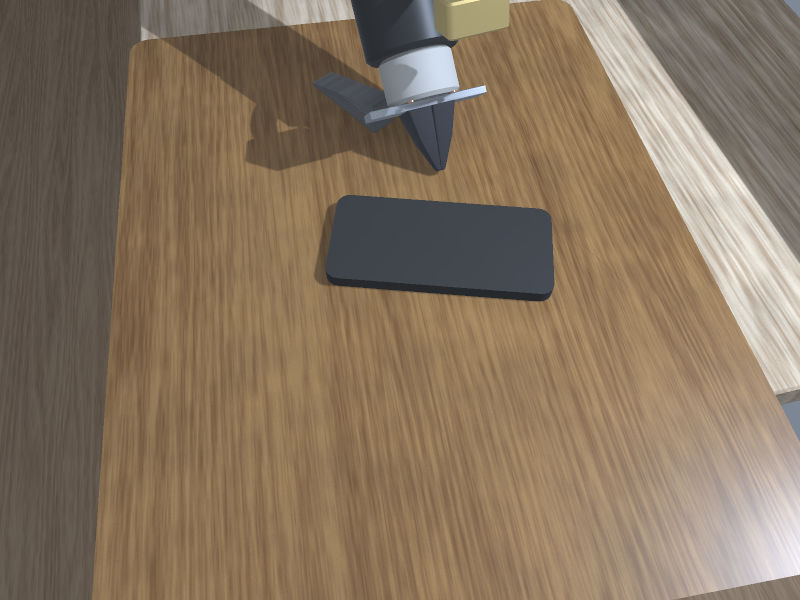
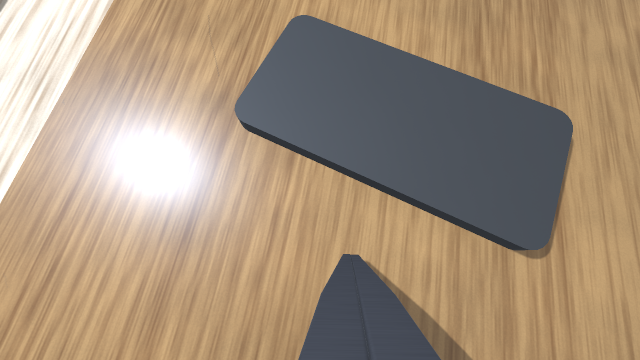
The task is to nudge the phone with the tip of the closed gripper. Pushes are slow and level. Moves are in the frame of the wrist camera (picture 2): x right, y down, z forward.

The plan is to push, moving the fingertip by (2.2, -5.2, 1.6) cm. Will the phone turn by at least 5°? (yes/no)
no

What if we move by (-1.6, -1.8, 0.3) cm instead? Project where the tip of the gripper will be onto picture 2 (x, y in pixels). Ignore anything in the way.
(314, 218)
